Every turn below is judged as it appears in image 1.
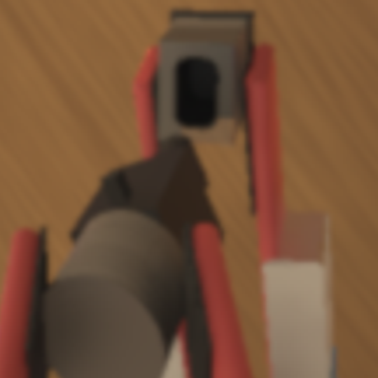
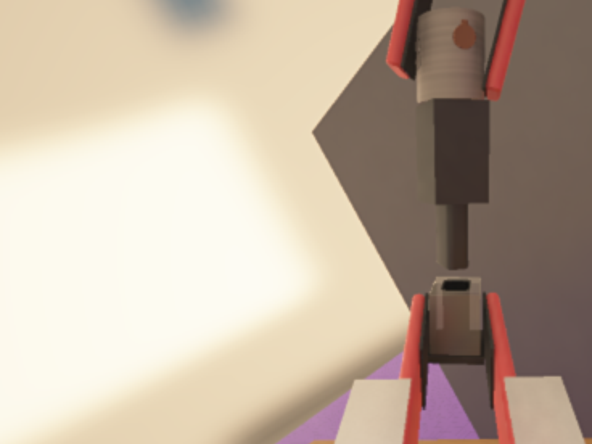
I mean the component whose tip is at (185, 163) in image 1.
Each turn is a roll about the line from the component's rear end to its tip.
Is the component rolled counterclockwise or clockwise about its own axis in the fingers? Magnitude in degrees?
Counterclockwise, 22.6°
